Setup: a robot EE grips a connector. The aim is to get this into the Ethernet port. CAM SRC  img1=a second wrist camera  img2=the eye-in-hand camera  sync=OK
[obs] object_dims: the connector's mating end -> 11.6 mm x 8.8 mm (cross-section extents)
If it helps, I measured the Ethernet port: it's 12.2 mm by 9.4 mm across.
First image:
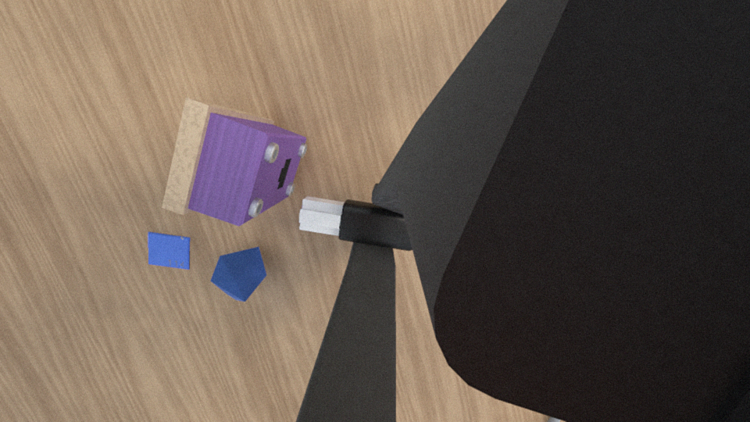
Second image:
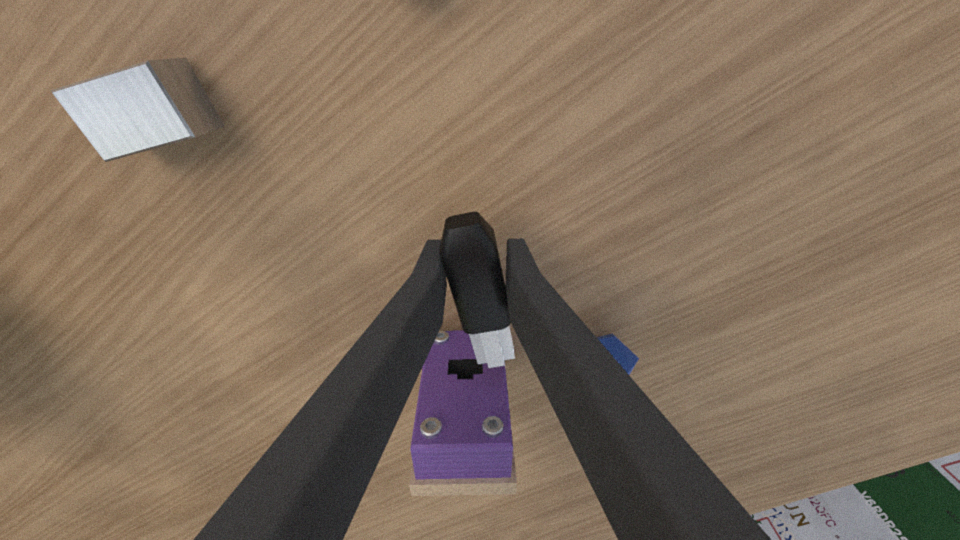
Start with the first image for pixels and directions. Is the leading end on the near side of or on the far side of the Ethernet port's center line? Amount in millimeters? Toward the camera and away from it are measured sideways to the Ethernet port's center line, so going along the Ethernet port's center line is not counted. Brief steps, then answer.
The first image: leading end at (303, 212), Ethernet port at (284, 173)
The second image: leading end at (495, 354), Ethernet port at (465, 366)
Let g be the gap along the axis, d the offset away from the first image's camera, and s the offset downward in the first image
s ≈ 11.5 mm
In the first image it looks 11.1 mm out along the axis: 0.97 g + 0.24 d - 0.01 s = 11.1
In the second image it looks 3.4 mm out along the axis: 0.69 g + 0.69 d - 0.2 s = 3.4
Solving: g = 12.6 mm, d = -4.4 mm
So: 4.4 mm to the near side
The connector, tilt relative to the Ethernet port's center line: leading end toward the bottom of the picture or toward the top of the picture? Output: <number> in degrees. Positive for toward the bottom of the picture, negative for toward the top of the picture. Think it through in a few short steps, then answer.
Leading end at (303, 212)
30 mm back along its center line: (381, 225)
If it were straight, that would be at (377, 239)
The difference has a component of 14.5 px toward the top of the picture
At about 2.62 px/mm, that's 14.5 / 2.62 = 5.5 mm
Its tail end leans asin(5.5 / 30) = 11° that way, so its leading end points toward the bottom of the picture
So: 11
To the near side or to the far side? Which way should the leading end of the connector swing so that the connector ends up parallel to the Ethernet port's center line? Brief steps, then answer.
If it were straight, the connector would be seen about 82° from end-on
It's seen about 77° from end-on
Its tail end leans 82 - 77 = 5° to the near side, so its leading end points to the far side
So: Near side
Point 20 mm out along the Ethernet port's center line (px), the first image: (332, 191)
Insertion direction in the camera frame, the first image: [-0.94, -0.34, -0.08]
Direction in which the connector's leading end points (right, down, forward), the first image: [-0.99, -0.16, -0.02]
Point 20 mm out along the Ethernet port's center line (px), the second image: (463, 322)
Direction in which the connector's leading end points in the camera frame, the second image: [0.20, 0.82, 0.53]
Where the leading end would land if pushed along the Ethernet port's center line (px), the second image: (495, 381)
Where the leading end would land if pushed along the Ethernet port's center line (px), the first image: (271, 201)
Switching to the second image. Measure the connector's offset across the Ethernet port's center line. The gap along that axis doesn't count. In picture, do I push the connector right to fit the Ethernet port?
No
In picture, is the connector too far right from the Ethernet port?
Yes
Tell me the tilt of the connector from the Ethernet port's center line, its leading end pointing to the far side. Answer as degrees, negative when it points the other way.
1
